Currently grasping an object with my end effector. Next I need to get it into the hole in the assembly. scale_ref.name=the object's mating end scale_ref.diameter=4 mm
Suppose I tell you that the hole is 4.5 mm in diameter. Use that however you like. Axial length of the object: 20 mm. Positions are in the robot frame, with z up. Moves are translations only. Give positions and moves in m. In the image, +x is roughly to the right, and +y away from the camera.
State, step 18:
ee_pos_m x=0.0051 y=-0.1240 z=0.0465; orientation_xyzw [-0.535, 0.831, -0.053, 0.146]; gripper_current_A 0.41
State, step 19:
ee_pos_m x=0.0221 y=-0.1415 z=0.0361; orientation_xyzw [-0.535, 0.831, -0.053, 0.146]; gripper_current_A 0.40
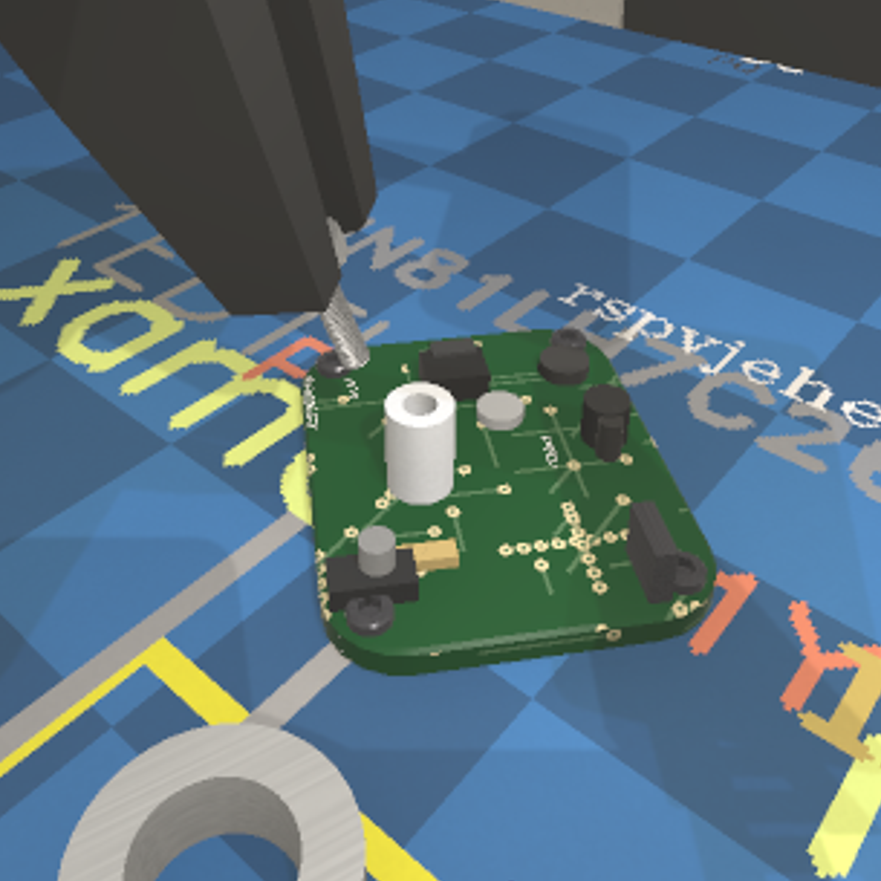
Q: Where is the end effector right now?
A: x=0.0221 y=-0.1415 z=0.0361
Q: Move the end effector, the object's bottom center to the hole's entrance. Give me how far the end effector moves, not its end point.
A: x=0.0073 y=-0.0075 z=-0.0024
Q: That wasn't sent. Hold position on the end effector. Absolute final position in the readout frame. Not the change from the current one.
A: x=0.0221 y=-0.1415 z=0.0361
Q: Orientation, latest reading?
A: [-0.535, 0.831, -0.053, 0.146]
